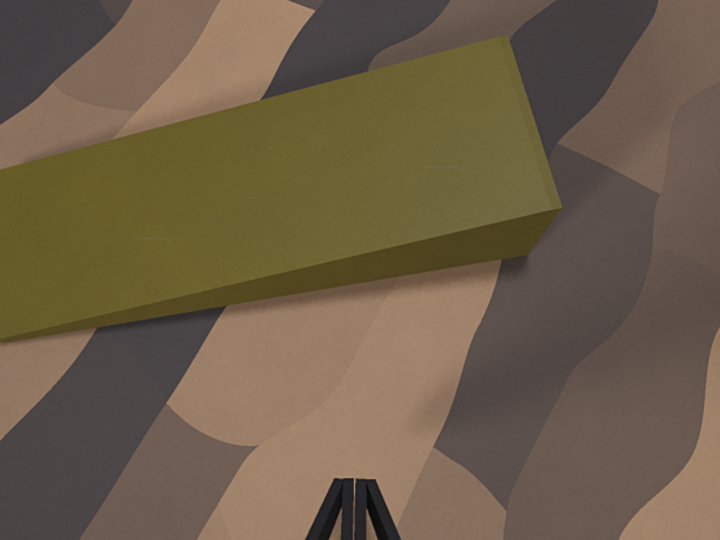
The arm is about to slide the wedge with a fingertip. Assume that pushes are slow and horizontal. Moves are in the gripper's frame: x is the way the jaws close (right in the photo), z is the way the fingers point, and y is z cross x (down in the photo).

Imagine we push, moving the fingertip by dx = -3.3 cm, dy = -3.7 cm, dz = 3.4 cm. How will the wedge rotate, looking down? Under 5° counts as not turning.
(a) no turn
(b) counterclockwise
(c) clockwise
c

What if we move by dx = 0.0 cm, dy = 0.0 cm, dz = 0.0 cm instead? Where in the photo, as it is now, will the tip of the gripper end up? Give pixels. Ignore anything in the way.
(354, 491)

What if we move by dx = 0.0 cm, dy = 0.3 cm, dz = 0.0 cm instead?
(354, 504)
